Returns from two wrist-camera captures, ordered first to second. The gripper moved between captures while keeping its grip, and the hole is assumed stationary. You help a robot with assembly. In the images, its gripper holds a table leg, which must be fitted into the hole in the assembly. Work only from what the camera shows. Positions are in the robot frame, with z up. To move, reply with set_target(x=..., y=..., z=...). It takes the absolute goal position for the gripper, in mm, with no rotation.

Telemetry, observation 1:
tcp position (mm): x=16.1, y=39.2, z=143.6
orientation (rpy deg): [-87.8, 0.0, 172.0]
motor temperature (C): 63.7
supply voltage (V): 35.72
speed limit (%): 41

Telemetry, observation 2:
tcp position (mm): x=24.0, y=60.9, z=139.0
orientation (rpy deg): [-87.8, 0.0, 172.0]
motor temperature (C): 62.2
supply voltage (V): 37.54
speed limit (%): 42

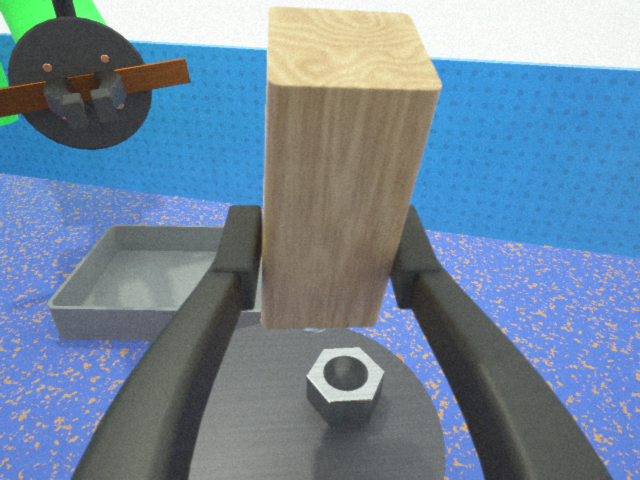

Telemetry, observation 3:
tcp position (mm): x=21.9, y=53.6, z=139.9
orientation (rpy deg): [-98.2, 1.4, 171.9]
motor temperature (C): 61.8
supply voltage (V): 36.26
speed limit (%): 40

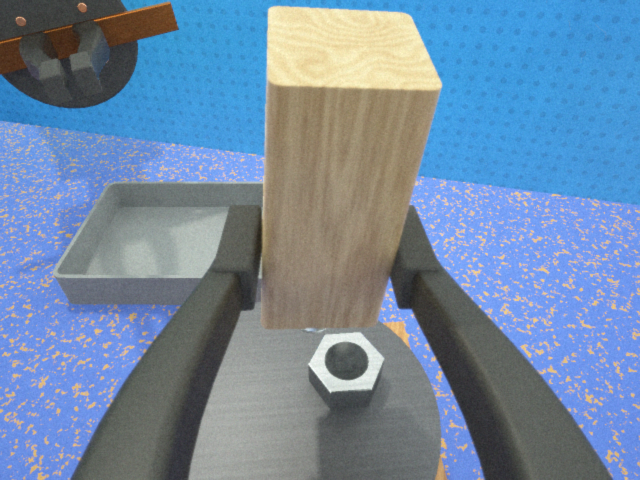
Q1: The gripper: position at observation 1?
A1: x=16.1, y=39.2, z=143.6
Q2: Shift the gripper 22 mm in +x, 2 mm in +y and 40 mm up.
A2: set_target(x=43.9, y=55.6, z=179.9)
